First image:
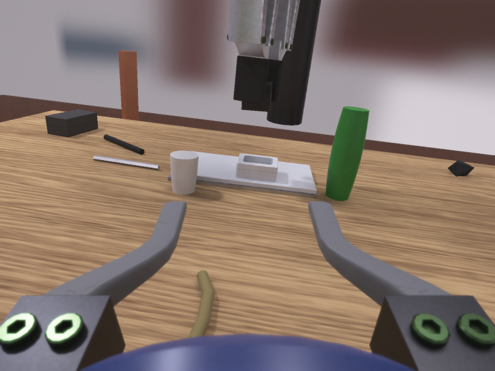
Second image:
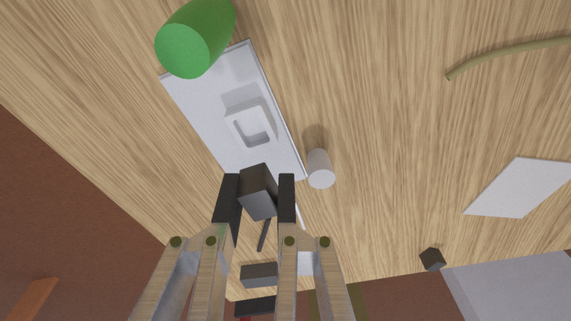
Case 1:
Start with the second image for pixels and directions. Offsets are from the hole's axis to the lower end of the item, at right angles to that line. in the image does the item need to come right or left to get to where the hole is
left

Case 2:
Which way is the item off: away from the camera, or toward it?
away

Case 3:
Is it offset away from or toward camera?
Away

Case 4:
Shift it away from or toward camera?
Toward

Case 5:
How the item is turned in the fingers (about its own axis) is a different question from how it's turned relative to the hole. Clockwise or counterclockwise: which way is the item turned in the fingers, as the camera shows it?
counterclockwise

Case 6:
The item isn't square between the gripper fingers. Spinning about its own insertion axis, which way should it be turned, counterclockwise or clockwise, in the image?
clockwise

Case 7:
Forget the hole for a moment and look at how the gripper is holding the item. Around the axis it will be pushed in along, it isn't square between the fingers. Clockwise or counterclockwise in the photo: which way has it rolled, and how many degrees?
counterclockwise, 19 degrees

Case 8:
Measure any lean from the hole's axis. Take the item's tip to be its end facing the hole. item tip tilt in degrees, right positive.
-3

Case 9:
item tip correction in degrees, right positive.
3

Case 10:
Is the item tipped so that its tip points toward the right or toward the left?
Its tip points toward the left.
